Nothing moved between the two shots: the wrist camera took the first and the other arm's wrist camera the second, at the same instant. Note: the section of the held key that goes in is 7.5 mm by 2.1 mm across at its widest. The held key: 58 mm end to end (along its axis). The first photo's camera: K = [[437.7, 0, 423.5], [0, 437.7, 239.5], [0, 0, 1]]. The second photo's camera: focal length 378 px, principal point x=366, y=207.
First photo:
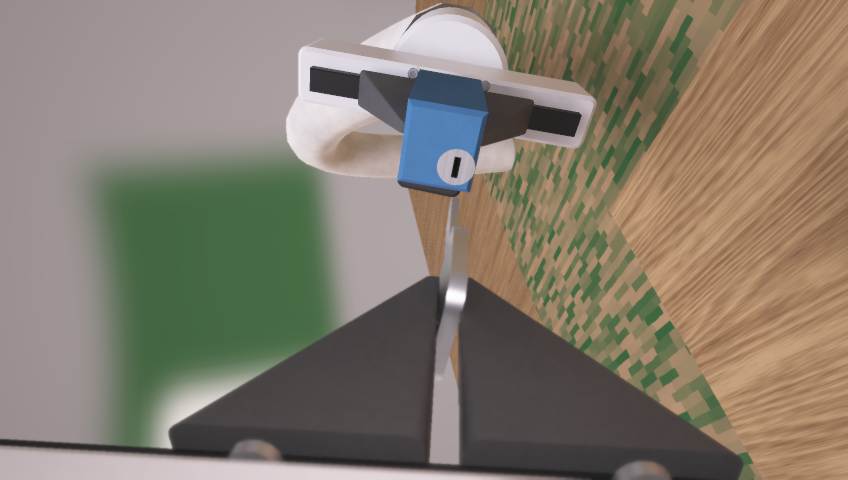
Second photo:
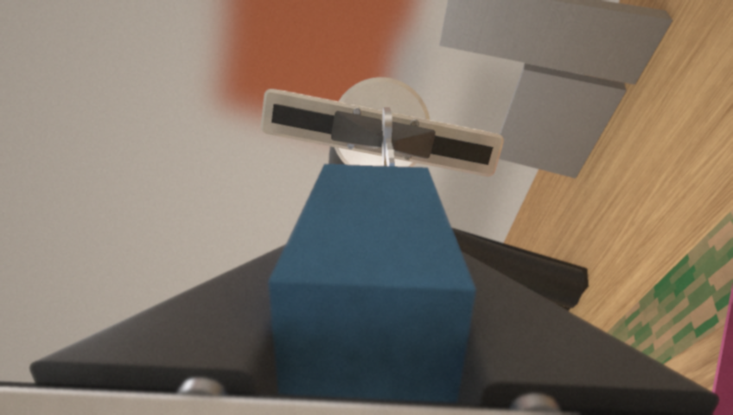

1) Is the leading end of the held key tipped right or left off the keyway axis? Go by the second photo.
right

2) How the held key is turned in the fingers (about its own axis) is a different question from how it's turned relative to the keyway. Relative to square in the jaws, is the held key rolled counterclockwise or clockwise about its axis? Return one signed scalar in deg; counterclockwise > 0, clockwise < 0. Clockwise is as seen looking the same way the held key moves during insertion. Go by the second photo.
-11

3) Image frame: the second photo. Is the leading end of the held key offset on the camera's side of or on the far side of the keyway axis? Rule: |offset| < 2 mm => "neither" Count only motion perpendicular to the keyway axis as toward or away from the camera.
neither

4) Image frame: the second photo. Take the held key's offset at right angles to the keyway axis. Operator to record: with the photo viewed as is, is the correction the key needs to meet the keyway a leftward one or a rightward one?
Rightward
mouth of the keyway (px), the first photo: x=456, y=167
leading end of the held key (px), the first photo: x=453, y=204
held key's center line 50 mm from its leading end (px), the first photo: x=445, y=317
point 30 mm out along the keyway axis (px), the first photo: x=455, y=205
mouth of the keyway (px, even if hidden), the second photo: x=398, y=197
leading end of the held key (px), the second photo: x=392, y=166
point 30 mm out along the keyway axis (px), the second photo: x=394, y=165
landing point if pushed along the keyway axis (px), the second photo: x=395, y=199
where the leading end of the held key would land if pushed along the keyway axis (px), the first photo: x=453, y=165
